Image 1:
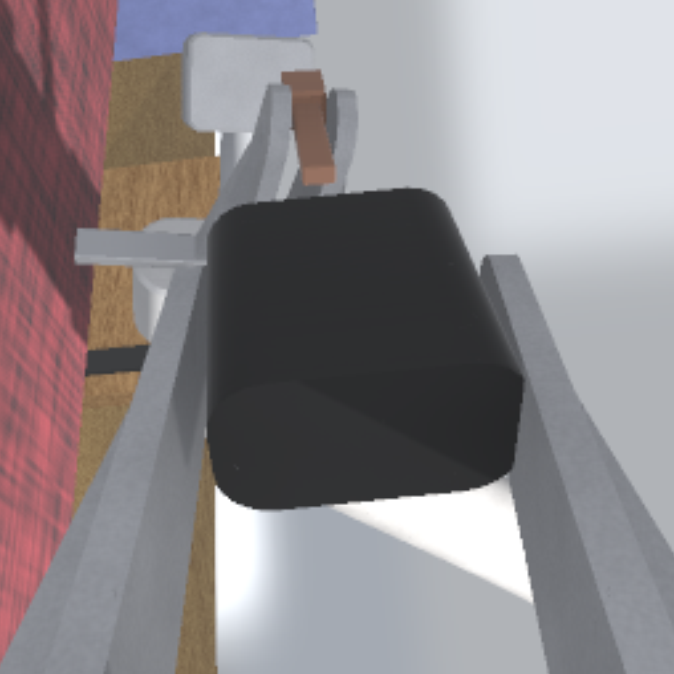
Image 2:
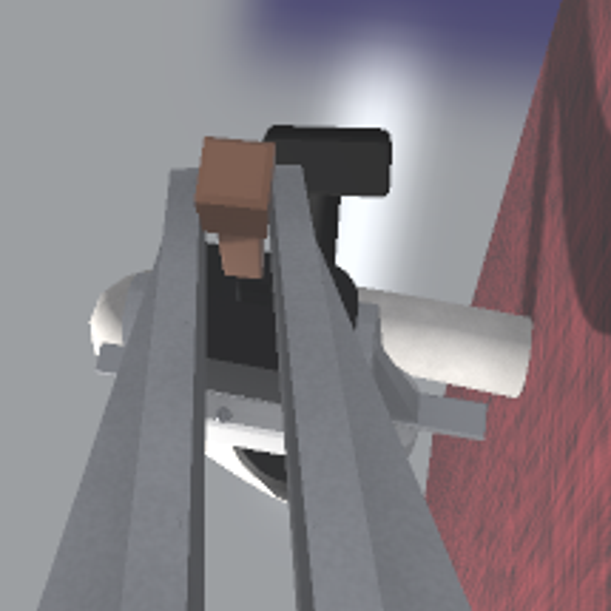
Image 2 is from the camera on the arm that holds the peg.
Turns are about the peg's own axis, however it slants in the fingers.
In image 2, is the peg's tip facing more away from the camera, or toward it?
away
